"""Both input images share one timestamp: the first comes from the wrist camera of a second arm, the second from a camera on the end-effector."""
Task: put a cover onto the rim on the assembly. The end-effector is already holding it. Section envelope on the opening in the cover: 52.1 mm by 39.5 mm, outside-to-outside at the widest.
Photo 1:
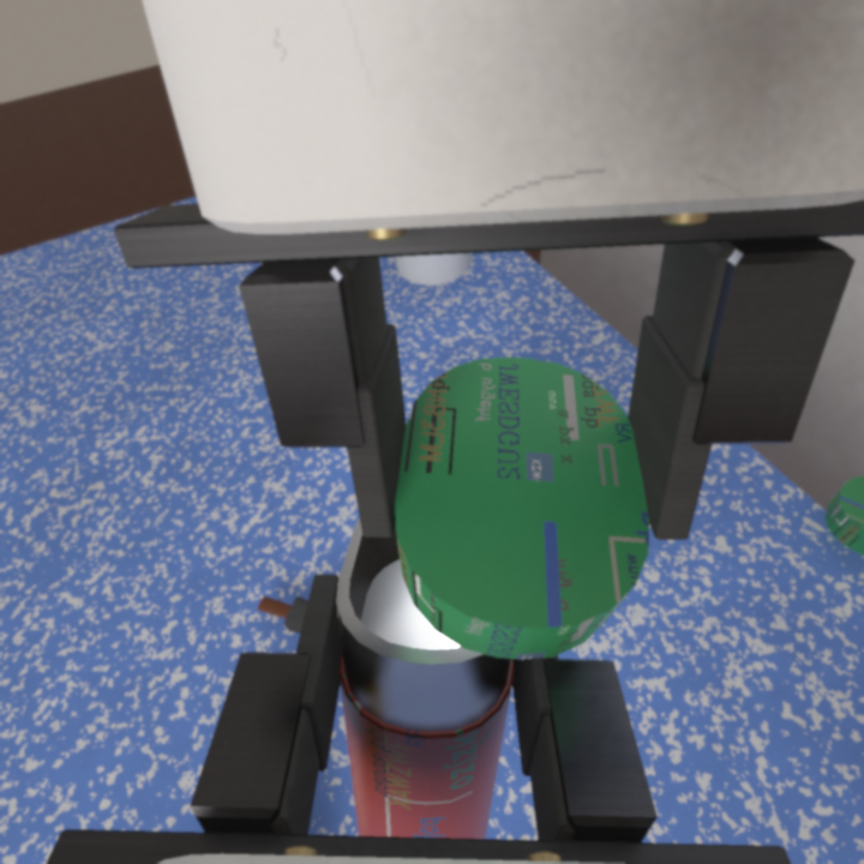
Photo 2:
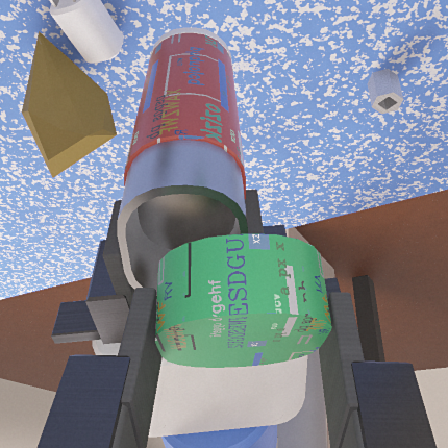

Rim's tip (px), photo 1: [431, 559]
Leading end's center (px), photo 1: [509, 517]
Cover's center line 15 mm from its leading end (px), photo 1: [517, 480]
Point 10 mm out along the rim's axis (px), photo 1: [432, 525]
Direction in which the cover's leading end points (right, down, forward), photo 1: [0.01, 0.59, 0.81]
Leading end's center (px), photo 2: [239, 276]
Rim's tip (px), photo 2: [184, 251]
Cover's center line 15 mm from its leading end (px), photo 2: [242, 331]
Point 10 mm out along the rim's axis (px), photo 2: [183, 276]
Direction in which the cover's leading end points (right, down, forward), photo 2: [-0.07, -0.83, 0.55]
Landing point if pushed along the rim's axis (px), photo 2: [236, 245]
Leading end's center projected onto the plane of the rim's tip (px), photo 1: [503, 559]
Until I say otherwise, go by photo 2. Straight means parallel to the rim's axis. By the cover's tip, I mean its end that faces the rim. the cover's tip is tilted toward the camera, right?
yes
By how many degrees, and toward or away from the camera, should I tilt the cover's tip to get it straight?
21 degrees, away from the camera.
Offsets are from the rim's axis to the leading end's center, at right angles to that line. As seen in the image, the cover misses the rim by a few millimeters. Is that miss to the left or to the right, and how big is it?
To the right, 15.7 mm
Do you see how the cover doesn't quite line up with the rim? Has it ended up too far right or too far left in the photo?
It's ended up too far right.
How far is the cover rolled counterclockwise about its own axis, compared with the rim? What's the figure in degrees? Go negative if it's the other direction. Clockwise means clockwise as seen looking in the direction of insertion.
0
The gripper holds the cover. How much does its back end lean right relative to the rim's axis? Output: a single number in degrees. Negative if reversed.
0
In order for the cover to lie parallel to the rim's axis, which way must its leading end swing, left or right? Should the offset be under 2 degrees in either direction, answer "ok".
ok
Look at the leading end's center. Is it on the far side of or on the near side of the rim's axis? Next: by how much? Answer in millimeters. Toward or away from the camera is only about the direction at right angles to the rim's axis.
Near side, 1.8 mm
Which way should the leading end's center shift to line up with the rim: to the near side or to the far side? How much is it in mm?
Far side, 1.8 mm
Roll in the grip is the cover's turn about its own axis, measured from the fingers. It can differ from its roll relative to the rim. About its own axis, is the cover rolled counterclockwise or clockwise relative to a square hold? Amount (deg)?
Clockwise, 2 degrees
